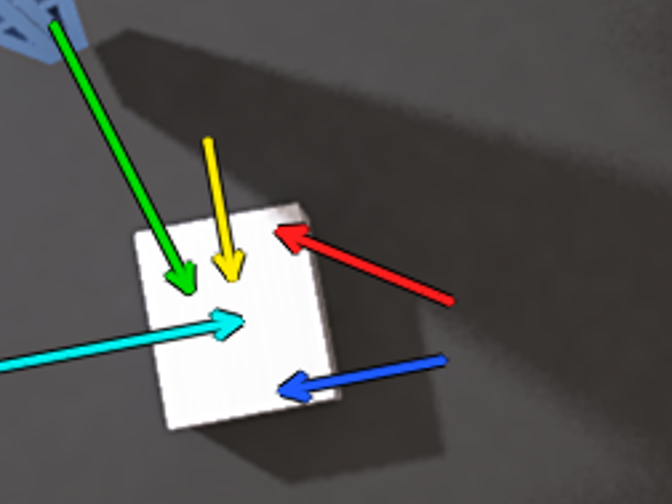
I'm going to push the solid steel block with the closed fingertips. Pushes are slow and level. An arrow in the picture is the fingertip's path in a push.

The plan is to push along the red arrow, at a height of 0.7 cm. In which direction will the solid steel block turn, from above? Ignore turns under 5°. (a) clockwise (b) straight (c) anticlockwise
c
